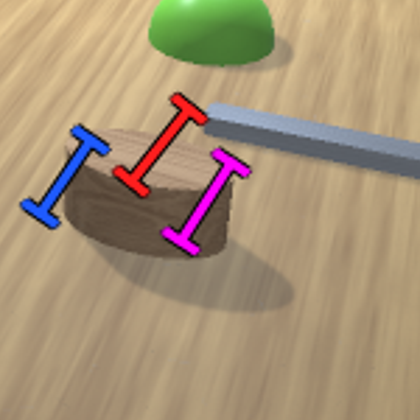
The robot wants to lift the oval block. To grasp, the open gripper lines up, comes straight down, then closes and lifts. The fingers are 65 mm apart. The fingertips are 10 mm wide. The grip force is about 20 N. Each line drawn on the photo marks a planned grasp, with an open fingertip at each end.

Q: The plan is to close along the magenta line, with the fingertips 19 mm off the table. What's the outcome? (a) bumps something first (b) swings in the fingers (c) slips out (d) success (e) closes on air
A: d
